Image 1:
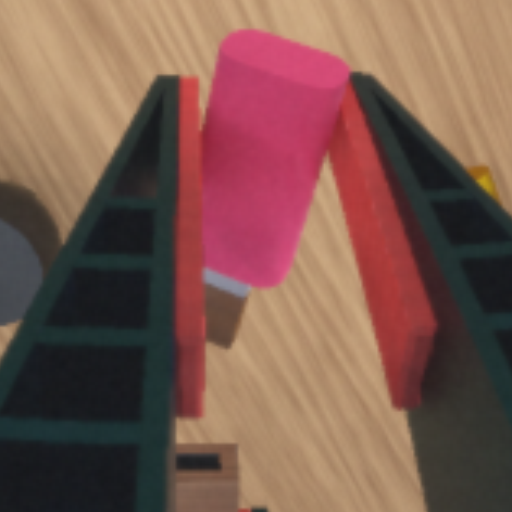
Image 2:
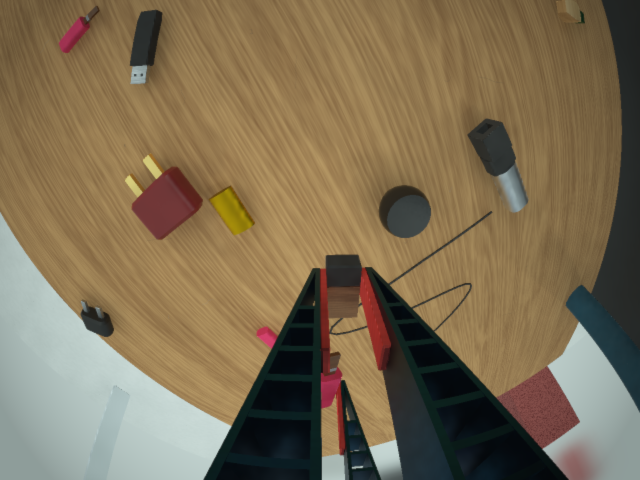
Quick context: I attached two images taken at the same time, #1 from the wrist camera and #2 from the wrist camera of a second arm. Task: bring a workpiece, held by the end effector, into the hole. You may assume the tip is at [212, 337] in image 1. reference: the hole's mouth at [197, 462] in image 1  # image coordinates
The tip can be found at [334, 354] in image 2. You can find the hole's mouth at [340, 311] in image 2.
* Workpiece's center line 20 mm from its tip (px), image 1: [245, 214]
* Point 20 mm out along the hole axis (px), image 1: [197, 361]
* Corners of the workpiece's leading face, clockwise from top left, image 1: [195, 323], [235, 340], [229, 350], [188, 333]
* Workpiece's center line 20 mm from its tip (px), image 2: [326, 380]
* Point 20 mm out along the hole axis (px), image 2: [339, 343]
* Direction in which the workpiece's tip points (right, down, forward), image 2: [0.17, -0.92, -0.34]
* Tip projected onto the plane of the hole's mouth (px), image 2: [336, 313]
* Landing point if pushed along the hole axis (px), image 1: [210, 469]

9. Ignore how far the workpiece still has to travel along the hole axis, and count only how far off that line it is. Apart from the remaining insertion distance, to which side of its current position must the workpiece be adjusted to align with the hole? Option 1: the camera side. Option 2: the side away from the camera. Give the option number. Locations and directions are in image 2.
2

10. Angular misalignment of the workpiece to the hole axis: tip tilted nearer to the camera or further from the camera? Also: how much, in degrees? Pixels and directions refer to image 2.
Further, 7°

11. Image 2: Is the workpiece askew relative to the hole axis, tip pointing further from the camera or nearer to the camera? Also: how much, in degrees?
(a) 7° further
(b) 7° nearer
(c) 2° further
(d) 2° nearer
a

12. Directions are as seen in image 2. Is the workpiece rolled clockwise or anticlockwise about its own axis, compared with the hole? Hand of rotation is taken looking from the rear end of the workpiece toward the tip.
Clockwise

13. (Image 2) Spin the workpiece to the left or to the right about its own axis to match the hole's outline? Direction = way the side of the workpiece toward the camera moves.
Left

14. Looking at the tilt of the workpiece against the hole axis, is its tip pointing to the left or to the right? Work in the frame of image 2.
Right

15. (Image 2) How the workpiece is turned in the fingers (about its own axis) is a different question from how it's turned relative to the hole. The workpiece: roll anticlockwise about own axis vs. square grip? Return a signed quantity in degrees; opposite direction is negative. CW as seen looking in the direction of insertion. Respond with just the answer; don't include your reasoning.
-24
